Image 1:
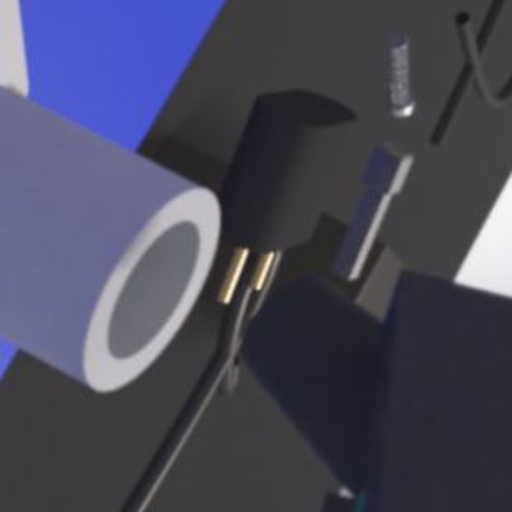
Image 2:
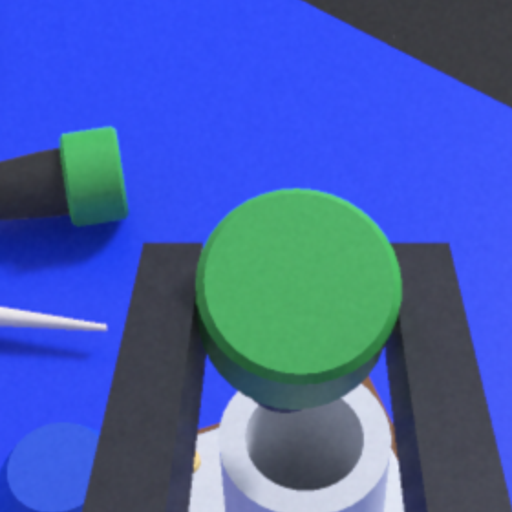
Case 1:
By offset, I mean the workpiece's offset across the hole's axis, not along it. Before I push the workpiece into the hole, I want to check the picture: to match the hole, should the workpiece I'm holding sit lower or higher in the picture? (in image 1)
lower
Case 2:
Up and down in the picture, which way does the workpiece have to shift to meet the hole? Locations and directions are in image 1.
Down
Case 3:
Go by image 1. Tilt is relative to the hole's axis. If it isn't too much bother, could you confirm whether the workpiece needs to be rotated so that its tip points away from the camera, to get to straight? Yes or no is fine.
No
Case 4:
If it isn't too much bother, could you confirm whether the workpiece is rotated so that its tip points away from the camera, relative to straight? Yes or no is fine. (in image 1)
Yes
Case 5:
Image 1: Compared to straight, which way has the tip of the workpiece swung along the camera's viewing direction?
Away from the camera
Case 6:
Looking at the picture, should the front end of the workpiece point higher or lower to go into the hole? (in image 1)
lower
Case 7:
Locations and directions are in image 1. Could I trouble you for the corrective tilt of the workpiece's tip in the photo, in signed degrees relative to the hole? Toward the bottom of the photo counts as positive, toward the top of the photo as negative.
+14°
